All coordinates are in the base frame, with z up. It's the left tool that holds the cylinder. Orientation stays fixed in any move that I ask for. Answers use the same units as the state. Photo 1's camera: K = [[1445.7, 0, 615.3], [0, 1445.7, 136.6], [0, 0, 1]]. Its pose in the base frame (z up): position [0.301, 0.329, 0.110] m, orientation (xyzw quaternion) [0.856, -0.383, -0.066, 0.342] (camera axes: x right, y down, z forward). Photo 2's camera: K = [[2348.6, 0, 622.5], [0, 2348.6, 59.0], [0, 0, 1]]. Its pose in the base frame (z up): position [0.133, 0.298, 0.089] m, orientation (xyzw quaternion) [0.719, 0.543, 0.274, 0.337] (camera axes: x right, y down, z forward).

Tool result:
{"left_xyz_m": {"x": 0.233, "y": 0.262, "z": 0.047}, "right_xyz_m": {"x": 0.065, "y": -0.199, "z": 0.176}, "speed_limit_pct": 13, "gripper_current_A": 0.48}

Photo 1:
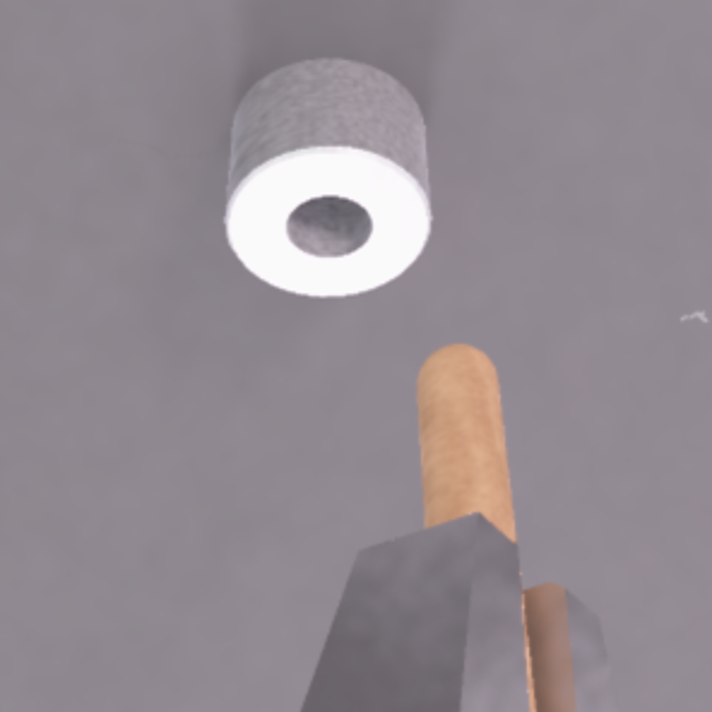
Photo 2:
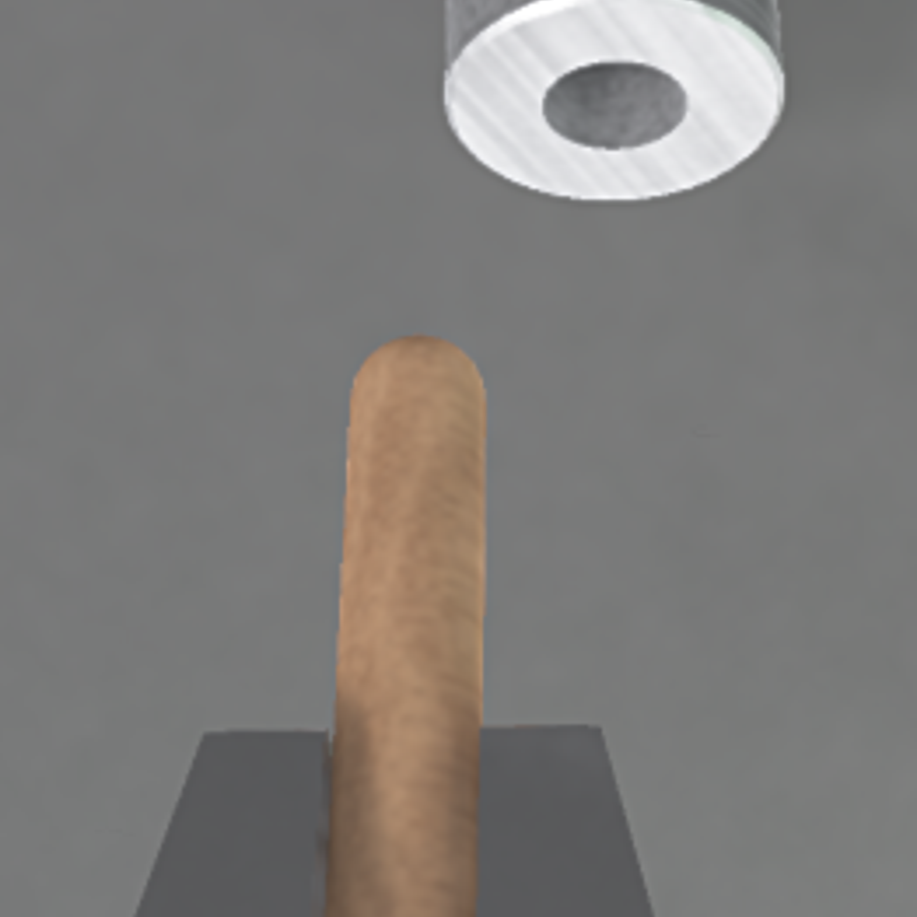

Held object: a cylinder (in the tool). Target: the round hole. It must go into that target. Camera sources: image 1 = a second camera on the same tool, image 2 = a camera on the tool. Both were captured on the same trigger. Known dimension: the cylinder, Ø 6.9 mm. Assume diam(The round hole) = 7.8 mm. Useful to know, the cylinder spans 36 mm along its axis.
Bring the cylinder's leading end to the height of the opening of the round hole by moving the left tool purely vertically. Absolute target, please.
{"x": 0.233, "y": 0.262, "z": 0.036}
